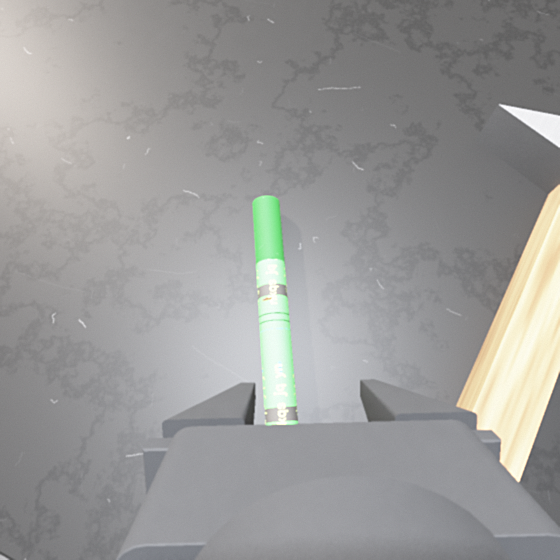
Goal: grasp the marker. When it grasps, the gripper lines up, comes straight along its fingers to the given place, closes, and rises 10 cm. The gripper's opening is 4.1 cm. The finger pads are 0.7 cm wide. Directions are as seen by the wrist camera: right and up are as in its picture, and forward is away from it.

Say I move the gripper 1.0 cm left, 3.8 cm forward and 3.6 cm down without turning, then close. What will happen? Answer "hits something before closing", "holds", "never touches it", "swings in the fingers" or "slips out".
holds

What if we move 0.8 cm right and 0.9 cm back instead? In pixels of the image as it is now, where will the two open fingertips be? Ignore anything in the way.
(274, 398) and (385, 395)

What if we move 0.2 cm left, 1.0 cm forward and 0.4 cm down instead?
(252, 394) and (350, 391)

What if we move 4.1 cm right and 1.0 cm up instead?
(359, 364) and (463, 362)

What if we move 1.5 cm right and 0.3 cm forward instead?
(294, 388) and (396, 385)

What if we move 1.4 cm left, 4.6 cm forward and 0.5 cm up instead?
(232, 355) and (313, 353)

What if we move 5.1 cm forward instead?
(261, 363) and (340, 361)

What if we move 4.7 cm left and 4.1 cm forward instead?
(164, 368) and (247, 365)
